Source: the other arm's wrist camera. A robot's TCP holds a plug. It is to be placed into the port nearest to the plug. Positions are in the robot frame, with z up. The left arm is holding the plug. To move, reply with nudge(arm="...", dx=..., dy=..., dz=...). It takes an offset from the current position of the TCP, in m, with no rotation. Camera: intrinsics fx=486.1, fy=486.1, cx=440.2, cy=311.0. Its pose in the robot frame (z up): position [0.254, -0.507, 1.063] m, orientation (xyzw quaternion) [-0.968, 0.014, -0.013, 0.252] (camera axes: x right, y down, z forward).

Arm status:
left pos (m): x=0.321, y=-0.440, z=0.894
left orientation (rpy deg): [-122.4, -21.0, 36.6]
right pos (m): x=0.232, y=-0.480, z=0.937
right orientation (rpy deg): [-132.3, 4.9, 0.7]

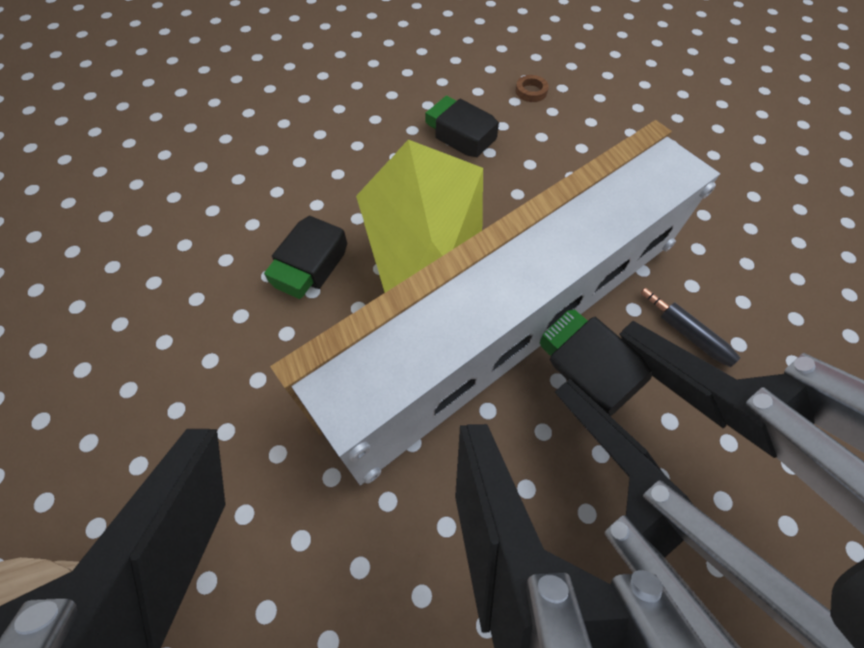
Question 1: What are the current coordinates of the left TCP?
x=0.321, y=-0.440, z=0.894
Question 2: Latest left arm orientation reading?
[-122.4, -21.0, 36.6]
